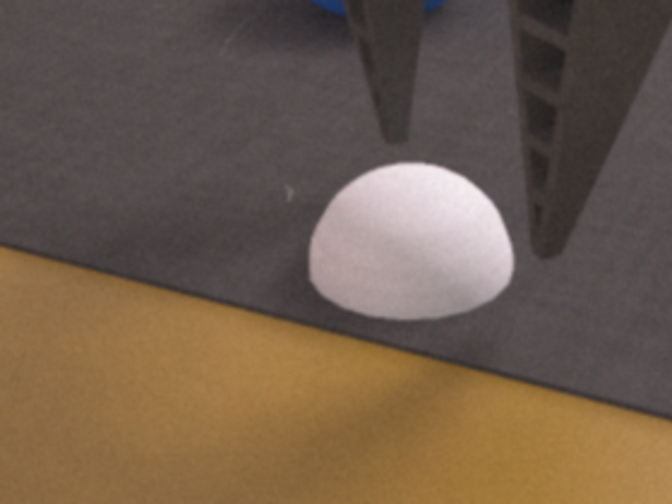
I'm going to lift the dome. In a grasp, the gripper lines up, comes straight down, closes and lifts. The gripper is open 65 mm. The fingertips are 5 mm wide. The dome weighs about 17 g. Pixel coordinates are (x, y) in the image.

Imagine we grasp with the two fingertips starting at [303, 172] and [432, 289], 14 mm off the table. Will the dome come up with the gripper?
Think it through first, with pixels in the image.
Way in: clear.
The fingers overlap it by 8 mm from their tips.
They meet a corner or a slope.
That's too steep for friction to hold.
Answer: No
